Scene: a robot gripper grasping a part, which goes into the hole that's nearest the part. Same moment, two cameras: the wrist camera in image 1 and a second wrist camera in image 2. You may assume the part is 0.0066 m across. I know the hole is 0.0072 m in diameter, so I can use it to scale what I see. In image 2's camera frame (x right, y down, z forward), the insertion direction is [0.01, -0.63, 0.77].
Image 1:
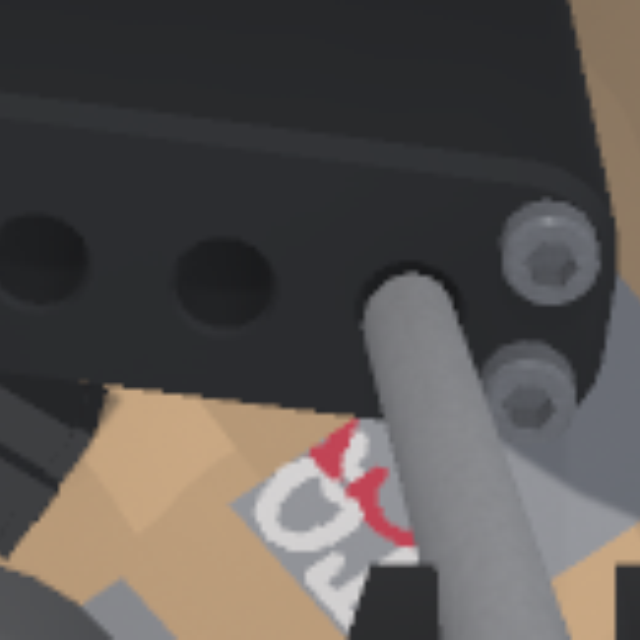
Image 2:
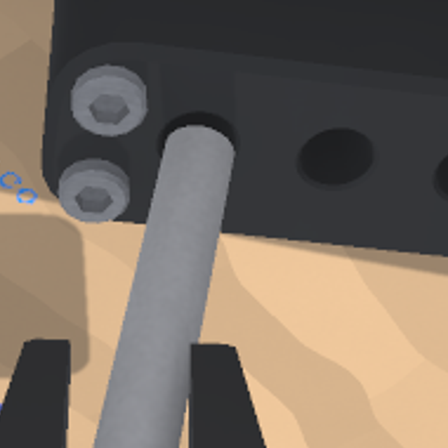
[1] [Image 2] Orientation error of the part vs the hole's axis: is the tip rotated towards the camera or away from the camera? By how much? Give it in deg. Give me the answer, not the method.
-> Towards, 7°
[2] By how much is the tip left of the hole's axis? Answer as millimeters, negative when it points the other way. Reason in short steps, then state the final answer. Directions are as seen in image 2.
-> Tip at [199, 150], hole at [198, 144]
Gap along the axis ≈ 0.9 mm
Pushed straight in, it lands at [199, 144]
Its miss has a component of 1.2 px right
Scale that way ≈ 10.5 px/mm
Offset = 1.2 / 10.5 = 0.1 mm
=> -0.1
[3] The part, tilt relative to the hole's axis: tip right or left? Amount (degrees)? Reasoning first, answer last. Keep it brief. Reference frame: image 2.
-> Tip at [199, 150]
30 mm back along its center line: [141, 424]
If it were straight, that would be at [215, 400]
The difference has a component of 77.3 px left
At about 12.84 px/mm, that's 77.3 / 12.84 = 6.0 mm
Its tail end leans asin(6.0 / 30) = 12° that way, so its tip points right
=> Right, 12°
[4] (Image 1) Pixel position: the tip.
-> [408, 320]
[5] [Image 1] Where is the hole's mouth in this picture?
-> [409, 311]
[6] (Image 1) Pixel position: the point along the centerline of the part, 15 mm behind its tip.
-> [452, 469]
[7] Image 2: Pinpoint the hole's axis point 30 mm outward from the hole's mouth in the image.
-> [213, 391]
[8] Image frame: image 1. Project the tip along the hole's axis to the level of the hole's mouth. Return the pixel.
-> [408, 311]
